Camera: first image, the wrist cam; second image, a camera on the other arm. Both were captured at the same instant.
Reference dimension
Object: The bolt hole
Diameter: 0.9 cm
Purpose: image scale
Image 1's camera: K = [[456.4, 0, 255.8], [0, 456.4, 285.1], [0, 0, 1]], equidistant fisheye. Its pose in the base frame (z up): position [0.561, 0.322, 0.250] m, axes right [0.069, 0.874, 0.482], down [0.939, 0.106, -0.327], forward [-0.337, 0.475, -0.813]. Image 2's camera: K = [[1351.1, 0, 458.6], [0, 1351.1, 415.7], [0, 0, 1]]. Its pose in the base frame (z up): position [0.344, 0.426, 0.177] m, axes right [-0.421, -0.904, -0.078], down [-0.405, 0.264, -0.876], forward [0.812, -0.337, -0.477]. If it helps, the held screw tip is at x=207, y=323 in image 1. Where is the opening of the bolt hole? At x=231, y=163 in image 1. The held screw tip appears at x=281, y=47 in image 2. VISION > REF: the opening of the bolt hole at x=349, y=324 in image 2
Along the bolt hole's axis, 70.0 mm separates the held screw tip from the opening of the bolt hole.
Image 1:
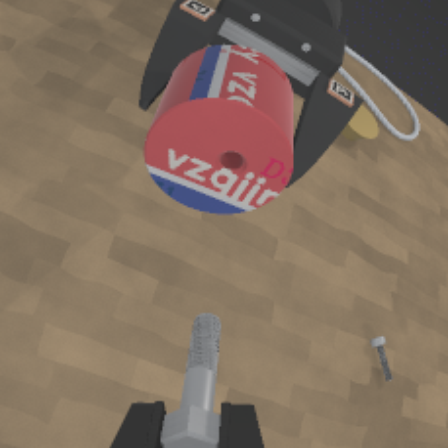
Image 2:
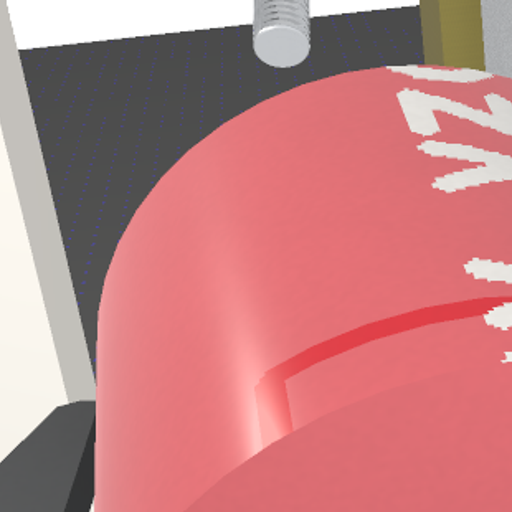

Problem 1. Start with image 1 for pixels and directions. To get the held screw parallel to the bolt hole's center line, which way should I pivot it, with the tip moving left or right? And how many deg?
0 deg
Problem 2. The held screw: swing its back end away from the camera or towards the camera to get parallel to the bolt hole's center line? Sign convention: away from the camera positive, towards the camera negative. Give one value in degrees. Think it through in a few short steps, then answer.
If it were straight, the held screw would be seen about 60° from end-on
It's seen about 38° from end-on
Its back end leans 60 - 38 = 22° towards the camera, so its tip points away from the camera
=> 22
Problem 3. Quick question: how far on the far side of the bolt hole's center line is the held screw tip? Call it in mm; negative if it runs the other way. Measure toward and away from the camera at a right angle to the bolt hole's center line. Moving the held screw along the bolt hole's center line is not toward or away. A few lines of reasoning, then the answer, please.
Image 1: tip at x=207, y=323, bolt hole at x=231, y=163
Image 2: tip at x=281, y=47, bolt hole at x=349, y=324
Let g be the gap along the axis, d the offset away from image 1's camera, and s the offset to the right in image 1
s ≈ -0.2 mm
In image 1 it looks 45.1 mm out along the axis: 0.64 g + 0.77 d = 45.1
In image 2 it looks 39.2 mm out along the axis: 0.56 g - 0.74 d + 0.38 s = 39.2
Solving: g = 70.3 mm, d = 0.1 mm
=> 0.1
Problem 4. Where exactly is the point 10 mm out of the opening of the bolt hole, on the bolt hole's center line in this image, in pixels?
x=228, y=180
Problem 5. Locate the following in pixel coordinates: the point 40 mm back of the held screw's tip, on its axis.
x=193, y=434
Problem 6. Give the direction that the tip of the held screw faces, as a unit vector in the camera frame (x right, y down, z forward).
[-0.01, -0.55, 0.84]
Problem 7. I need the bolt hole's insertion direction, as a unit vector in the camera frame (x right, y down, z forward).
[0.06, -0.82, 0.58]
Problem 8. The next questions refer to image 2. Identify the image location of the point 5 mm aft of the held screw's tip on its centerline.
x=281, y=22
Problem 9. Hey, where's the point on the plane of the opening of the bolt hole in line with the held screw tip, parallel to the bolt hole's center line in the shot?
x=351, y=325
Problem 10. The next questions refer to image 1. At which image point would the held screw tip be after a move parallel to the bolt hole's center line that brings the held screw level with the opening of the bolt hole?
x=230, y=163
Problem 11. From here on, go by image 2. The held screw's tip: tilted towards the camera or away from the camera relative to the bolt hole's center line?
Away
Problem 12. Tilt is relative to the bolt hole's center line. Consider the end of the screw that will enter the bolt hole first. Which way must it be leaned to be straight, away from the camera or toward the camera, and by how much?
Toward the camera, 20°
